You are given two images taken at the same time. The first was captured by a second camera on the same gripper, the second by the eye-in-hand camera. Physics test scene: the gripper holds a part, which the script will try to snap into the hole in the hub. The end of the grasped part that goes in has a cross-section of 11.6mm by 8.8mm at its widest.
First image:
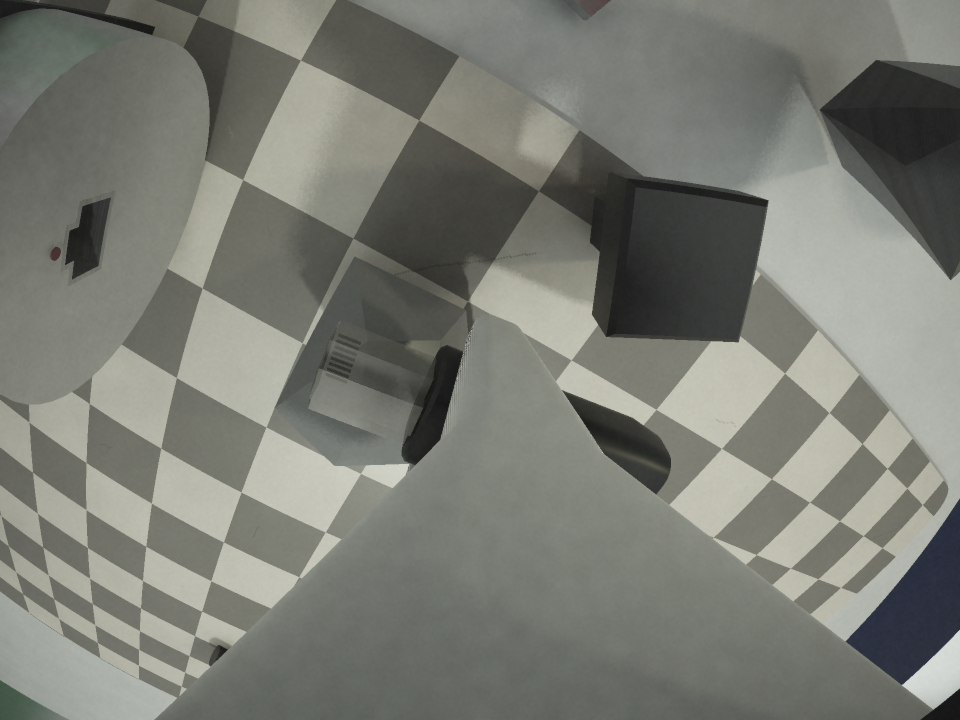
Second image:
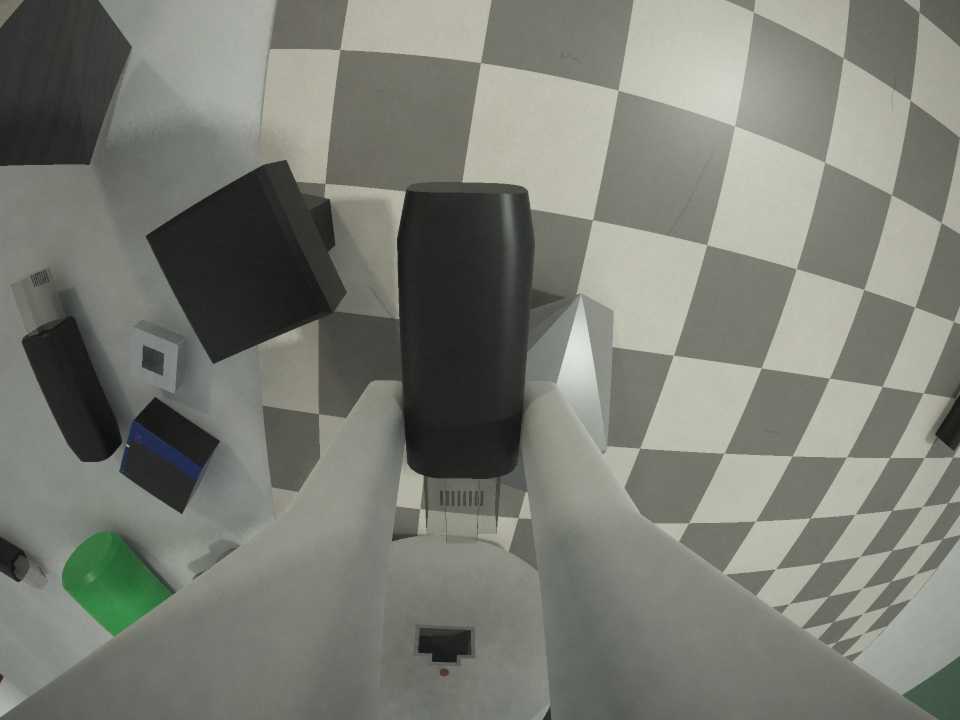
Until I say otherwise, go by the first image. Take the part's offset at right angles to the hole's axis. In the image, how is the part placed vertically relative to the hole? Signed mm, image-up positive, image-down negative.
-1.6 mm
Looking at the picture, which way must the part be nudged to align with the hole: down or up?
Up
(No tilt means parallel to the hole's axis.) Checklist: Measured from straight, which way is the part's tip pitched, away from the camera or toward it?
The tip is pitched 2° away from the camera.
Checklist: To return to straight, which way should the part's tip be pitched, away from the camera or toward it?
The tip should be pitched 2° toward the camera.
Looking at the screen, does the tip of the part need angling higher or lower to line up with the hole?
Higher
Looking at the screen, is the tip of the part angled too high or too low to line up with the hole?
Too low
